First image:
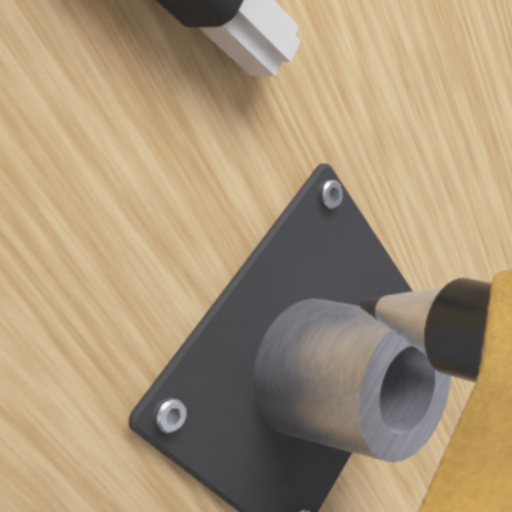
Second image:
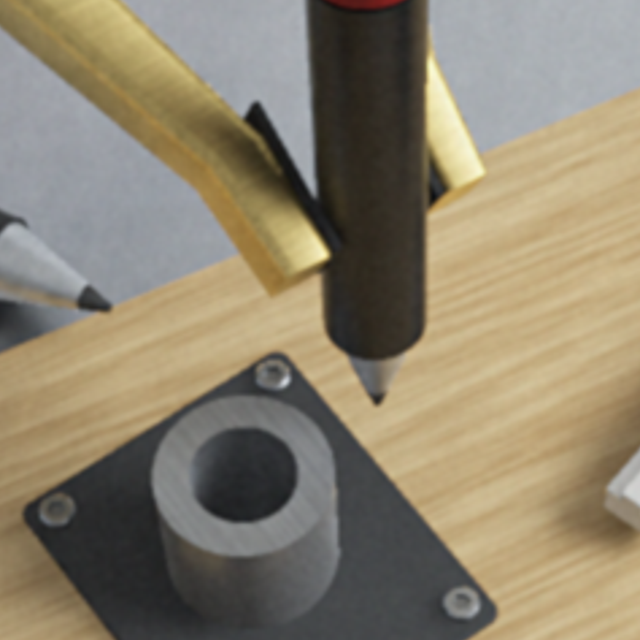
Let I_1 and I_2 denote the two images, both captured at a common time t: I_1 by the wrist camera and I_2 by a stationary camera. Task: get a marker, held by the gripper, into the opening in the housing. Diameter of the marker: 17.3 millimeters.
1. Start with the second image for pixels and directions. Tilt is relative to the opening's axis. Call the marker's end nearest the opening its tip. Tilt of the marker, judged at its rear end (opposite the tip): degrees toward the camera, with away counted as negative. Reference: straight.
-5°

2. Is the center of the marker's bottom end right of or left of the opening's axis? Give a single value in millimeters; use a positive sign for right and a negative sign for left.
23.4

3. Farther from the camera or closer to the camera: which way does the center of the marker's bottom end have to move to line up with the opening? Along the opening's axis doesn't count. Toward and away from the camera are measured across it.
closer
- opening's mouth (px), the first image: (408, 389)
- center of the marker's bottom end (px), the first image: (363, 304)
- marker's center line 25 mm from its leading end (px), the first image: (467, 328)
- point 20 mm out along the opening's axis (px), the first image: (489, 407)
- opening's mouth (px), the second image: (243, 474)
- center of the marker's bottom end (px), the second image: (377, 402)
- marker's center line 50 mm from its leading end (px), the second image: (372, 207)
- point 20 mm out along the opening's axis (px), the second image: (236, 414)
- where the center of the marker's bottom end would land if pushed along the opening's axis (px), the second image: (377, 406)
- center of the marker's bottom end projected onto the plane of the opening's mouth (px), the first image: (358, 303)

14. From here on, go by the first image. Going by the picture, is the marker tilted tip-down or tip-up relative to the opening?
tip-up
